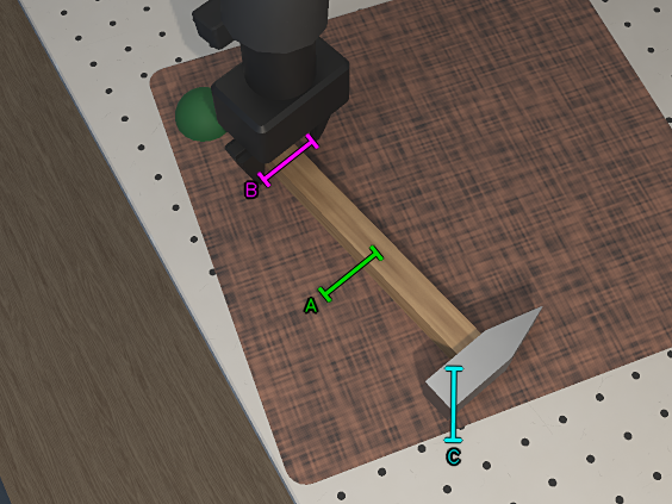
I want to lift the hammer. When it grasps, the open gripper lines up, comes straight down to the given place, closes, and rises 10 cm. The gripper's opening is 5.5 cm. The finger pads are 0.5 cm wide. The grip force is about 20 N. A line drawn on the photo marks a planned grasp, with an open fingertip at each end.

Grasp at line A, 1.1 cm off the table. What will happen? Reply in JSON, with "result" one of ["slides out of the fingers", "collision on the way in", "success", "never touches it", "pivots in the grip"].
{"result": "collision on the way in"}
